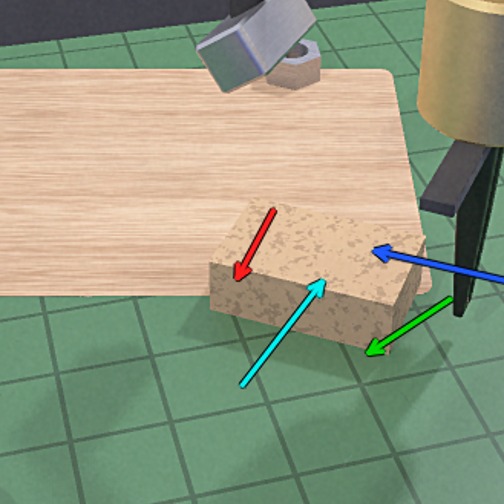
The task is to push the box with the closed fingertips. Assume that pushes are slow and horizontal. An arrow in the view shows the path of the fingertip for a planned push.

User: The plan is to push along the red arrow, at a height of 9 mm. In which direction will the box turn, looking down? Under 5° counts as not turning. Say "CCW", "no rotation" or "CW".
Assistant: CCW

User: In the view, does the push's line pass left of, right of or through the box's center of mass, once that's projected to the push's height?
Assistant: Left of it

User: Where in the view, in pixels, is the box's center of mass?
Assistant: (317, 272)

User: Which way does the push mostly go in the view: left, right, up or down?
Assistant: down
